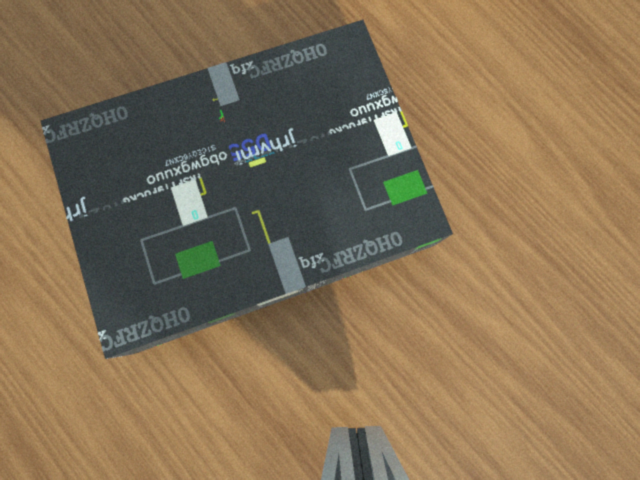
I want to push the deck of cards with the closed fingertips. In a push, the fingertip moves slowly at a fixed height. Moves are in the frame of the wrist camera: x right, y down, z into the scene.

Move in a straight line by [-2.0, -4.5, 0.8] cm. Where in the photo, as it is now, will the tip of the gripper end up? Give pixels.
[275, 243]

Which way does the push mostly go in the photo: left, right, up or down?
up

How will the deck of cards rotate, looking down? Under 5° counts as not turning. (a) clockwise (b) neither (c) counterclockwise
b
